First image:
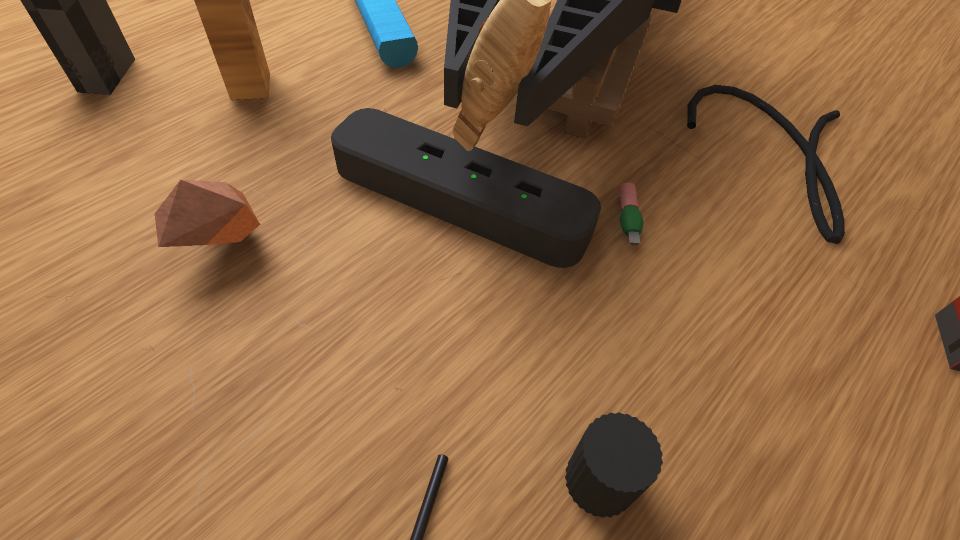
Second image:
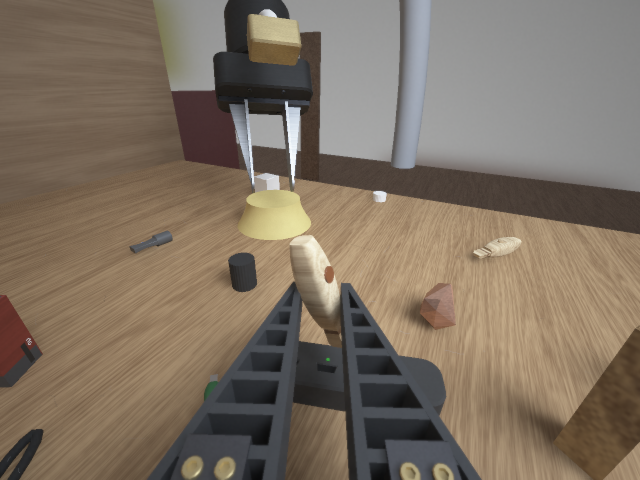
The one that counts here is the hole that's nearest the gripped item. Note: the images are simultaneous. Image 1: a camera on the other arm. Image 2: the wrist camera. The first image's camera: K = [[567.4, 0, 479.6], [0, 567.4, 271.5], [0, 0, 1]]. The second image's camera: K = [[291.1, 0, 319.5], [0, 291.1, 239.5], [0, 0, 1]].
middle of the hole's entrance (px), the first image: (480, 168)
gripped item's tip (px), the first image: (463, 142)
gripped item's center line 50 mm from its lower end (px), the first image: (511, 37)
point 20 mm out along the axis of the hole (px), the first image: (482, 128)
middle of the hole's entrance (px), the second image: (326, 367)
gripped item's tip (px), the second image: (338, 345)
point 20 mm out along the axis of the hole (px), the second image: (327, 342)
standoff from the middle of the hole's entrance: 14.0 mm
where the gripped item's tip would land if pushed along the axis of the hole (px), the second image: (337, 362)
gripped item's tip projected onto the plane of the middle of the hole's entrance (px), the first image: (462, 170)
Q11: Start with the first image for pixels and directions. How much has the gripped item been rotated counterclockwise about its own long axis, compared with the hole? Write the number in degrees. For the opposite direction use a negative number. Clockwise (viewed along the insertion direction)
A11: -15.5
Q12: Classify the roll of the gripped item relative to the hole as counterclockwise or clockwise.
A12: clockwise
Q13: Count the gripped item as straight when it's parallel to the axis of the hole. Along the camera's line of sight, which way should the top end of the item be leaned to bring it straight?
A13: Away from the camera
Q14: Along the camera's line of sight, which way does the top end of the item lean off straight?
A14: Toward the camera
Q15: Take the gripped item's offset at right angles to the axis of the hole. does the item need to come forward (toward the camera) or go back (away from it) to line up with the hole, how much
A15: back, 1.7 mm
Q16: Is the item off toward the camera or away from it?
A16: toward
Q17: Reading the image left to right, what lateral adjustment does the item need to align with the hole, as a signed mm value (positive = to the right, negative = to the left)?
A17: +6.9 mm
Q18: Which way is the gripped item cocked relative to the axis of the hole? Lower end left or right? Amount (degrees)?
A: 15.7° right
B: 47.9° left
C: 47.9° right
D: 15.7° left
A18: D
